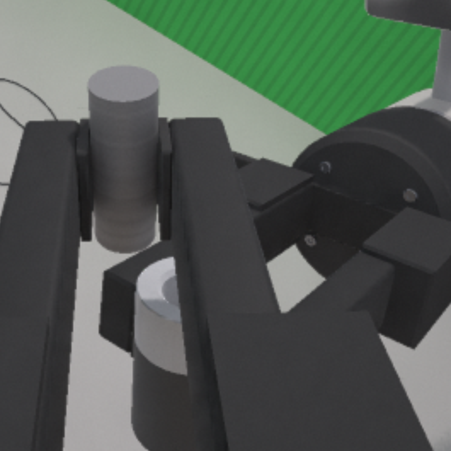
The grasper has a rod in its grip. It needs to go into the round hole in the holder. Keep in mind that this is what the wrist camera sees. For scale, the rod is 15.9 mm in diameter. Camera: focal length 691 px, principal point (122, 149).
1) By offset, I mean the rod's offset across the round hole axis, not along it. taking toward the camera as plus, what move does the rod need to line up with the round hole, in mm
+3.5 mm
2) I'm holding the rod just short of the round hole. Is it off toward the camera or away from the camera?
It's off away from the camera.
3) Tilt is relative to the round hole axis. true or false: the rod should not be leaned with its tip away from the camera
true
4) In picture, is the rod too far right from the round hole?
No
